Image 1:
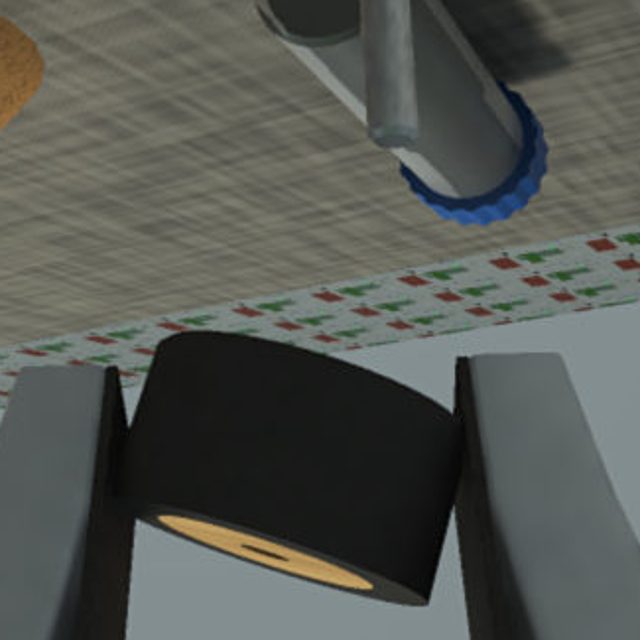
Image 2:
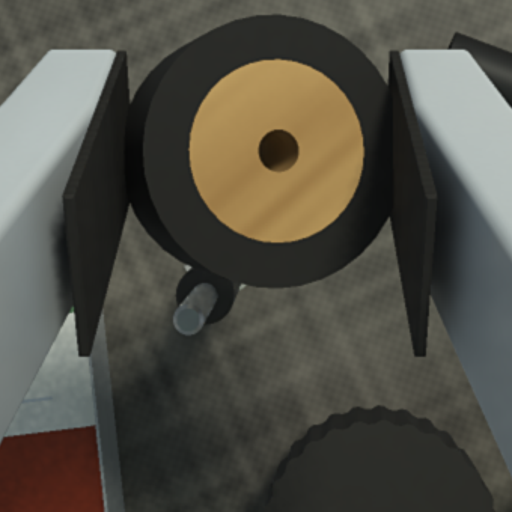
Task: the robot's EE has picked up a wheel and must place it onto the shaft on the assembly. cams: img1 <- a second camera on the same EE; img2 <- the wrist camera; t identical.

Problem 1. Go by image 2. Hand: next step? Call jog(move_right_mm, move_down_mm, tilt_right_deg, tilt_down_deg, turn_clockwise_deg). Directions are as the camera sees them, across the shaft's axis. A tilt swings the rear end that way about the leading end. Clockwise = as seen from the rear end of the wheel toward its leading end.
jog(-7.7, 22.3, -18, 0, 0)
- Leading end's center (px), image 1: (312, 387)
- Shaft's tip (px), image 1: (393, 141)
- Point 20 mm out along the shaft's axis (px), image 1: (408, 379)
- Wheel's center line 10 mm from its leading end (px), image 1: (282, 491)
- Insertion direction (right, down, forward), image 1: [0.00, -0.93, 0.38]
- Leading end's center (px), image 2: (239, 154)
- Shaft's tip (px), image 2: (188, 319)
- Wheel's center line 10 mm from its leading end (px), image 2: (263, 152)
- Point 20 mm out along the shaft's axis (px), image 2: (173, 341)
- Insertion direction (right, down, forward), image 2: [0.00, 0.04, 1.00]
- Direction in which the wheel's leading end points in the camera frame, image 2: [-0.31, 0.04, 0.95]
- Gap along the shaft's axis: 15.3 mm
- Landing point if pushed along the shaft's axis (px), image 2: (244, 157)
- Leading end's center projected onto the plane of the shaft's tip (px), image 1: (306, 233)
